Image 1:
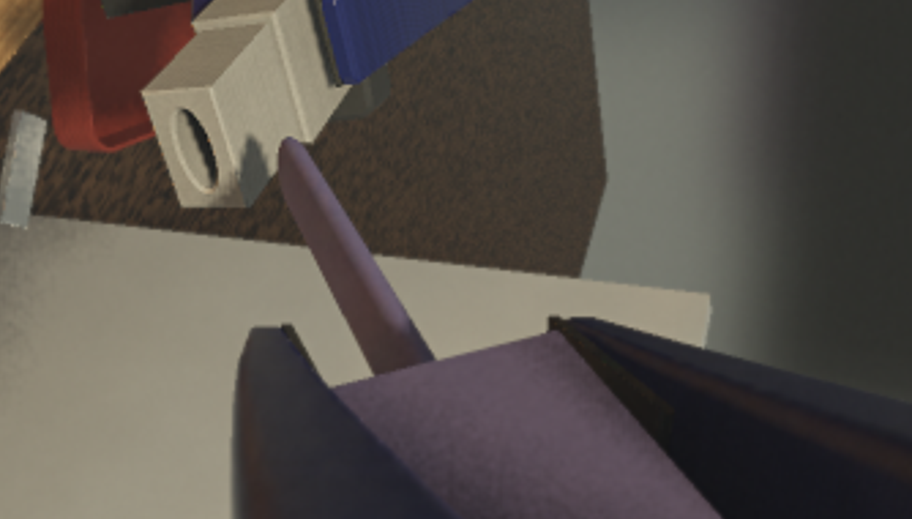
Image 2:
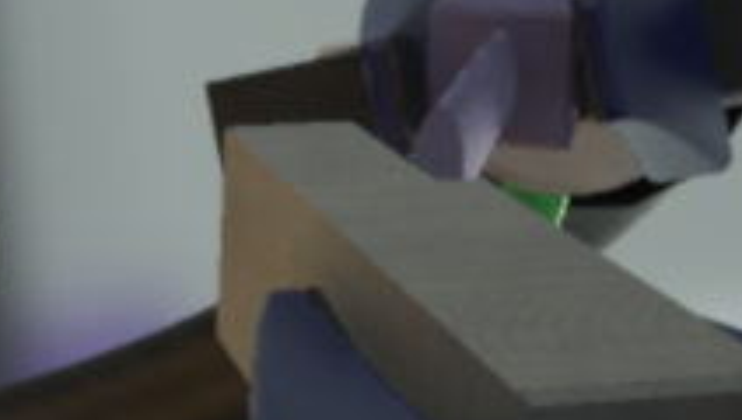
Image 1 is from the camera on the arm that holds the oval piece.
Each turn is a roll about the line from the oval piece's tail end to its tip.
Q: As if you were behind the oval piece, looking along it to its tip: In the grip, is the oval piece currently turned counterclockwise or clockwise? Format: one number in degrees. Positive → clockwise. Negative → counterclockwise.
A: -16

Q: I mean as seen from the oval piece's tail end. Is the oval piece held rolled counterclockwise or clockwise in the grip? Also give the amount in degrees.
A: Counterclockwise, 16 degrees

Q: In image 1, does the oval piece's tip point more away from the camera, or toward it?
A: Away

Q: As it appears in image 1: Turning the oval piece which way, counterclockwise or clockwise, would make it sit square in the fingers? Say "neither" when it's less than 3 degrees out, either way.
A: Clockwise
